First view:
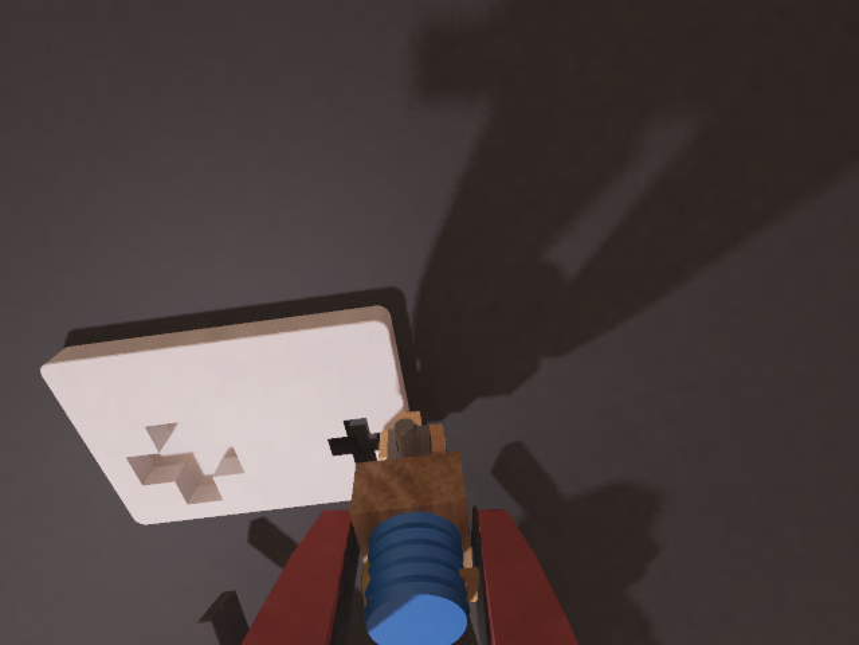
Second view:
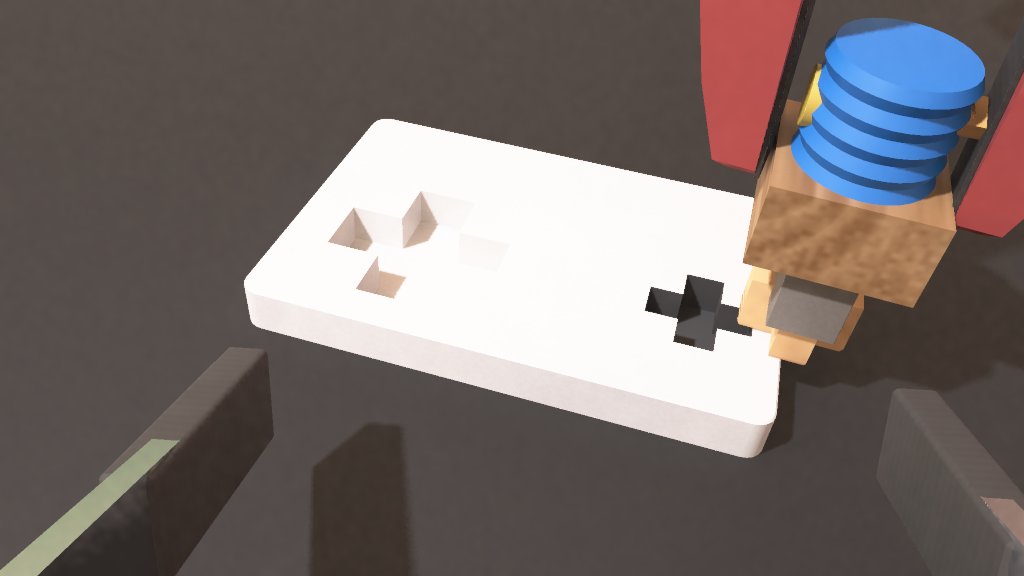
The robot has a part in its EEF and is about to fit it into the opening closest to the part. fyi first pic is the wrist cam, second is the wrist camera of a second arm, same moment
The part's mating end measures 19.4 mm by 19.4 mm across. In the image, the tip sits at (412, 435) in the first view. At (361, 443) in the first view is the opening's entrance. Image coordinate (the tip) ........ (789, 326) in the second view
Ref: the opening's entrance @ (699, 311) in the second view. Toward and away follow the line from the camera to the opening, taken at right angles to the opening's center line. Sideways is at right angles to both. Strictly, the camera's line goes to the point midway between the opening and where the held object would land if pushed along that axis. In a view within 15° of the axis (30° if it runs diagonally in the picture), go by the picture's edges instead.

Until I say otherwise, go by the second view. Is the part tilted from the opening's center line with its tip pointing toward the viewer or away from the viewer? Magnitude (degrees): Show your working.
Tip at (789, 326)
50 mm back along its center line: (892, 91)
If it were straight, that would be at (884, 85)
The difference has a component of 3.1 px toward the viewer
At about 2.93 px/mm, that's 3.1 / 2.93 = 1.1 mm
Its tail end leans asin(1.1 / 50) = 1° that way, so its tip points away from the viewer
=> Away, 1 degree
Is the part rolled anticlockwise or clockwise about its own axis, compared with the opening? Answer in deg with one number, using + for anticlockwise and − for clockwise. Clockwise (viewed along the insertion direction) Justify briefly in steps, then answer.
Across its tip, its midline runs from (740, 312) to (839, 339)
Matched to the opening, that would run from (740, 313) to (839, 339)
So it's rolled about 1° clockwise
=> -1
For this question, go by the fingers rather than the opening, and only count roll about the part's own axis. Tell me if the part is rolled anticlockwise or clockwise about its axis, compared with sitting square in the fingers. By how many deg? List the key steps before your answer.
Across its tip, its midline runs from (740, 312) to (839, 339)
Square in the fingers, that would run from (741, 309) to (838, 343)
So it's rolled about 7° anticlockwise
=> Anticlockwise, 7 degrees
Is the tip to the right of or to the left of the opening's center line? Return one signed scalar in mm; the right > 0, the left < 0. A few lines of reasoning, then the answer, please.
Tip at (789, 326), opening at (699, 311)
Gap along the axis ≈ 0.4 mm
Pushed straight in, it lands at (788, 327)
Its miss has a component of 89.6 px to the right
Scale that way ≈ 5.48 px/mm
Offset = 89.6 / 5.48 = 16.4 mm
=> 16.4
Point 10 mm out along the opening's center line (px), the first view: (357, 467)
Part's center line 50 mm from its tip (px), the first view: (416, 595)
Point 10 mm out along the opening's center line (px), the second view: (711, 271)
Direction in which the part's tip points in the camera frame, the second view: [-0.08, 0.72, 0.68]
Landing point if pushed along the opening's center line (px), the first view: (412, 434)
